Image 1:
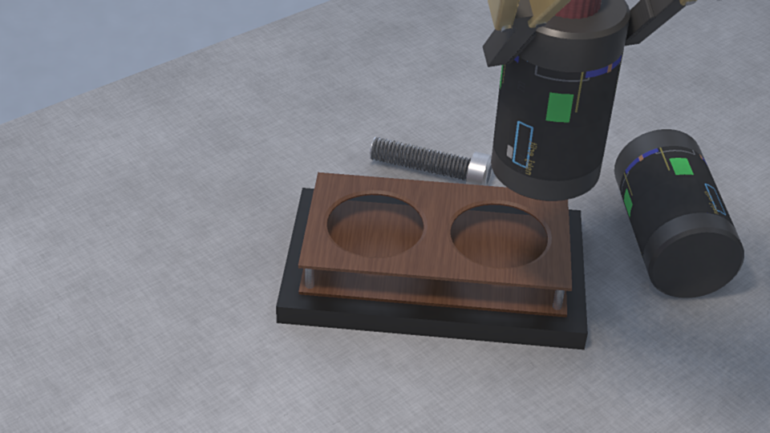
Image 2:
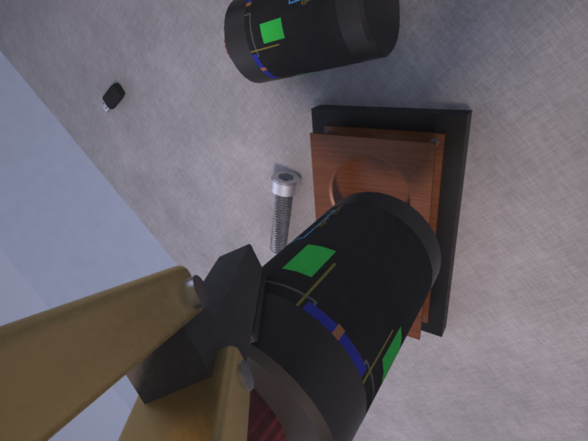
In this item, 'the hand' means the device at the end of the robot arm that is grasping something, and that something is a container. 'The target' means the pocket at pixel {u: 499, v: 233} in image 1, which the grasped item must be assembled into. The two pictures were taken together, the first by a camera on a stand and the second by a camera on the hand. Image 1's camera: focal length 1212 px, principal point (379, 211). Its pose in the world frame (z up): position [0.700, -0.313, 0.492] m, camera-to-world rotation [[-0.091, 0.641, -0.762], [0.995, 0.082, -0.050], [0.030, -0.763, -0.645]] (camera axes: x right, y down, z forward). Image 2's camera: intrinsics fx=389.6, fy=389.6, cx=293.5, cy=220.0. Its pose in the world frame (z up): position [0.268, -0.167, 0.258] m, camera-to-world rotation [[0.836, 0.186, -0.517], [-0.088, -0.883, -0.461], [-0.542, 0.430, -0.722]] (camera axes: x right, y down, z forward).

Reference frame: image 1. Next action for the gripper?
Shift the container 19.5 mm left and 38.2 mm to the far side. Then slide it straight in.
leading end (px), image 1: (544, 169)
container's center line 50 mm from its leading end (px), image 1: (557, 87)
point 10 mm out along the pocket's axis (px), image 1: (500, 220)
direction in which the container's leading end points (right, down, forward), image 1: [-0.03, 0.76, 0.65]
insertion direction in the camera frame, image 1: [-0.03, 0.76, 0.65]
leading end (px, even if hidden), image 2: (379, 246)
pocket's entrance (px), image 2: (368, 197)
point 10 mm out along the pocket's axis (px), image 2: (362, 203)
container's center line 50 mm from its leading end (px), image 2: (325, 313)
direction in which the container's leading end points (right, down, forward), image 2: [0.54, -0.43, 0.72]
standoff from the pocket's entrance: 79.6 mm
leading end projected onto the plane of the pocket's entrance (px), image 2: (430, 182)
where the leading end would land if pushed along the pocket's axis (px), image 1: (527, 283)
